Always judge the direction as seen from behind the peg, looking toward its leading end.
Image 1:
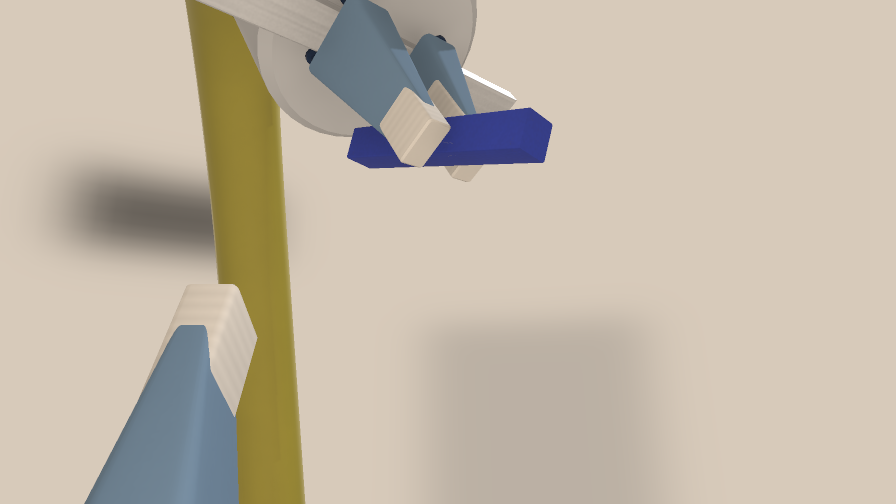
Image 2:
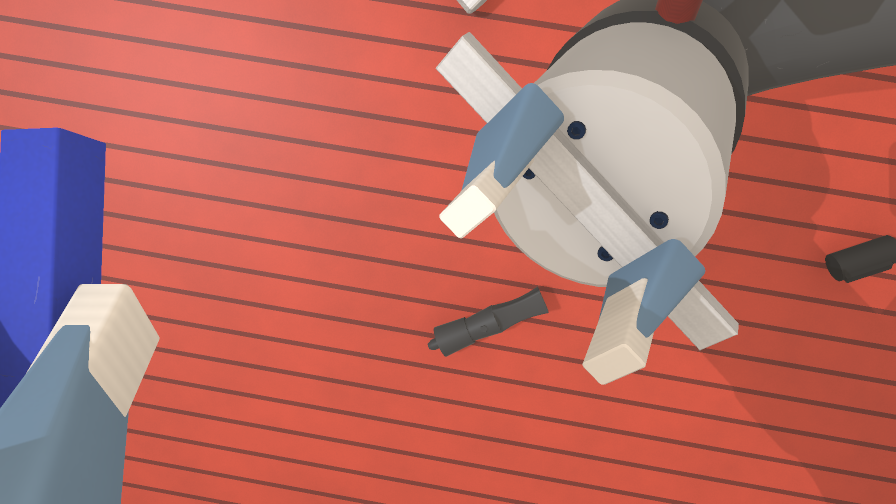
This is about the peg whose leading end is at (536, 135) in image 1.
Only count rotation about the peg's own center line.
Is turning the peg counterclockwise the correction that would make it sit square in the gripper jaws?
no
